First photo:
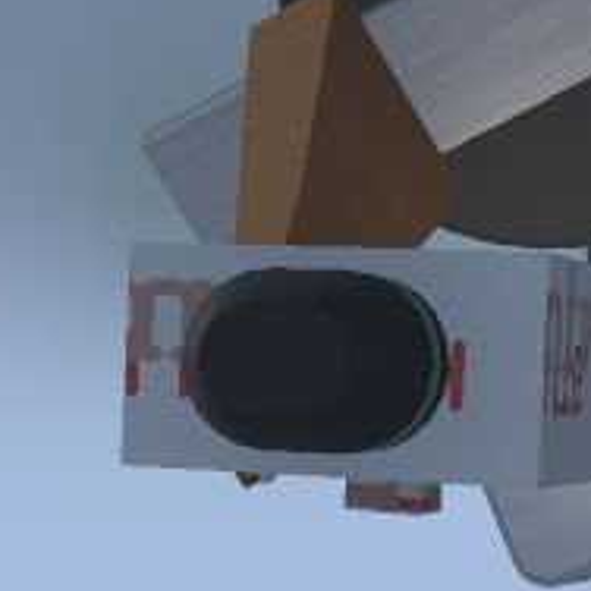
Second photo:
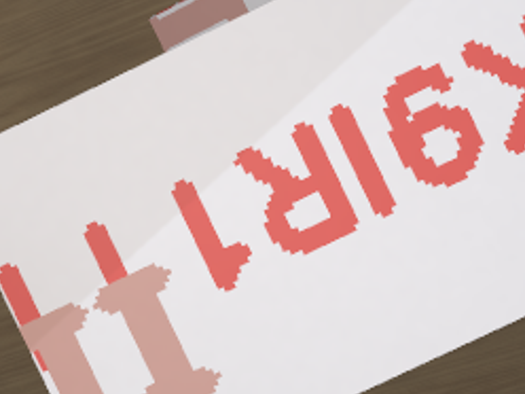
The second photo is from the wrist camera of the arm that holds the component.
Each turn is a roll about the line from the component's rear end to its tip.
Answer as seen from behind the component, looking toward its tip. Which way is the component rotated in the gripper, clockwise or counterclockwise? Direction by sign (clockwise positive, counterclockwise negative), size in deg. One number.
-27
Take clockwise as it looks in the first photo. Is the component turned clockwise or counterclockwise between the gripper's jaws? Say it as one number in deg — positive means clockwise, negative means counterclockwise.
+27
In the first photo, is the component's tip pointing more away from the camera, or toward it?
toward
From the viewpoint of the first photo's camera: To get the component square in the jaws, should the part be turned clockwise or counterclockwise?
counterclockwise
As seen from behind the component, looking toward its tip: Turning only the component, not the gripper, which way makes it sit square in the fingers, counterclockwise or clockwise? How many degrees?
27 deg clockwise
